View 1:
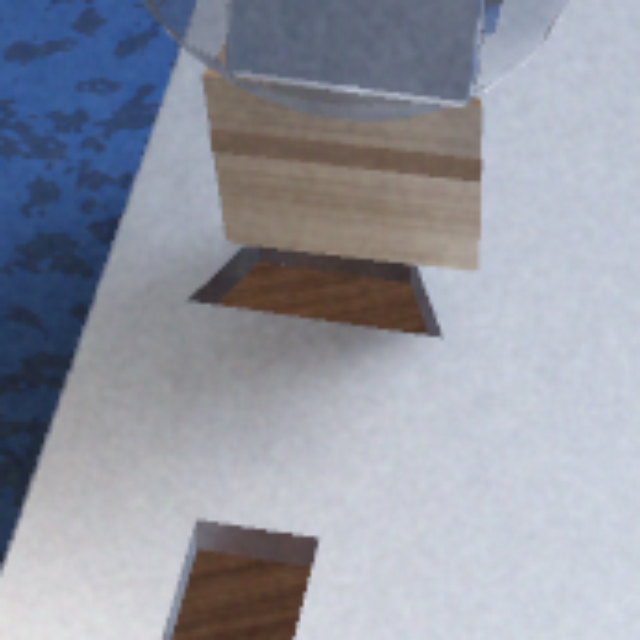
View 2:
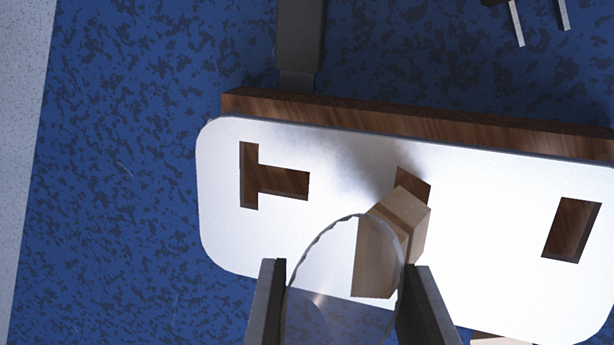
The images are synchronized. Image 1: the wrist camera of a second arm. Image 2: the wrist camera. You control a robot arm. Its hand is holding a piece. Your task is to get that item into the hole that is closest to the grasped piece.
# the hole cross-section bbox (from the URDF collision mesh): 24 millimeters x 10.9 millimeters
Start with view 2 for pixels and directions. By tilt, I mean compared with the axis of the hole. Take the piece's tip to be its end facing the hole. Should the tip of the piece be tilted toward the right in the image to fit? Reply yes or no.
no

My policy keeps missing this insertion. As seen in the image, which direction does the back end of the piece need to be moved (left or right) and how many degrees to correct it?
Right, 18.4 degrees

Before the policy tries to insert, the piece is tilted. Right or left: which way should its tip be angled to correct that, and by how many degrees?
Left, 18.4 degrees

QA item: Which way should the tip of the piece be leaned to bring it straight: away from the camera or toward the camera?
The tip should be leaned 2.6° toward the camera.

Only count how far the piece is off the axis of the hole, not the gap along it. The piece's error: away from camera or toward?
Away from the camera.

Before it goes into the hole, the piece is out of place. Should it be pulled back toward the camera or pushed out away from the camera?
Pulled back

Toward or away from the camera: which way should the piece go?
Toward the camera

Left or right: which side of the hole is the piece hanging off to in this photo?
right
